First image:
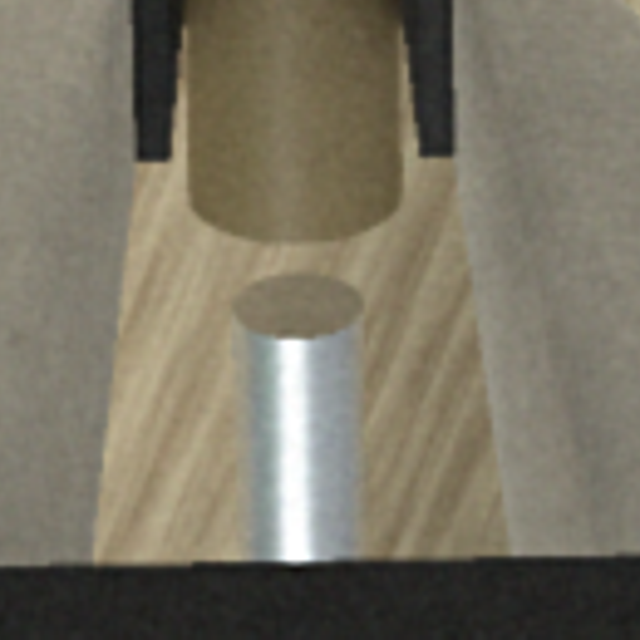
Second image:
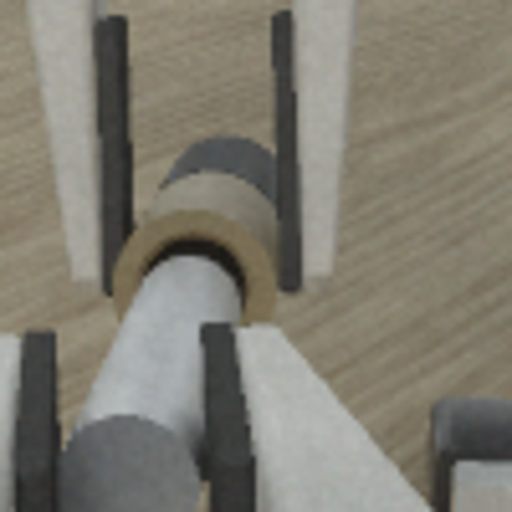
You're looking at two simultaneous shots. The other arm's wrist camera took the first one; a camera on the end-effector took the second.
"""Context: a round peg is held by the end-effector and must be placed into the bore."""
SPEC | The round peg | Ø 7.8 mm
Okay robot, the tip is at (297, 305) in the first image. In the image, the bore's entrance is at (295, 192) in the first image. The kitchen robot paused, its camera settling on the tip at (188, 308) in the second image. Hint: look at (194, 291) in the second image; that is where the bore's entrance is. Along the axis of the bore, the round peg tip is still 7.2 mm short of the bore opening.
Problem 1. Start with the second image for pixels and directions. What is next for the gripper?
It's lined up and straight, so guide it straight in.
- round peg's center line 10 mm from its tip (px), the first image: (300, 460)
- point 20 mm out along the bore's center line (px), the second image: (177, 336)
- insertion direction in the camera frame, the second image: [0.09, -0.02, 1.00]
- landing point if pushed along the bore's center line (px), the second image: (194, 293)
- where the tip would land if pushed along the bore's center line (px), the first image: (295, 191)
